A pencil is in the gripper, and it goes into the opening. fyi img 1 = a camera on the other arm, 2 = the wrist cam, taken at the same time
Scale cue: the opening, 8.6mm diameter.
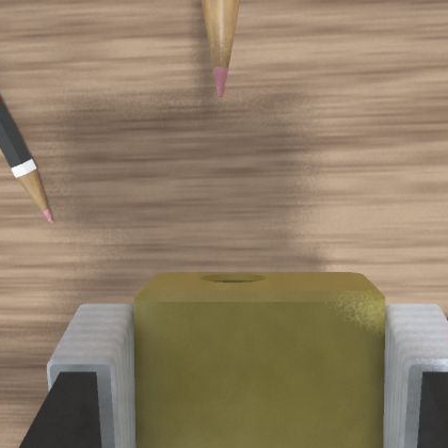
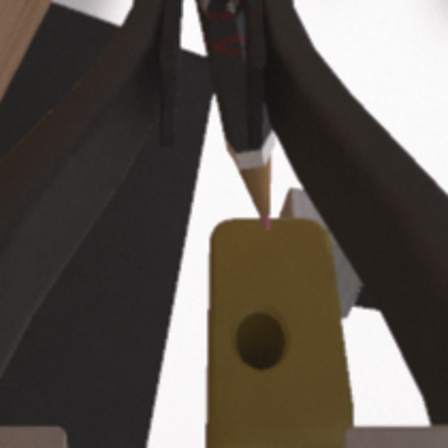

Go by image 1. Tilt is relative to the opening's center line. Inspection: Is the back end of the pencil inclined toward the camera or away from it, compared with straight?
The back end is inclined 11° away from the camera.

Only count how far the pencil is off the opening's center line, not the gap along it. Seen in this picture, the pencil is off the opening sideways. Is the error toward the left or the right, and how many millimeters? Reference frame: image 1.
Toward the left, 1.8 mm
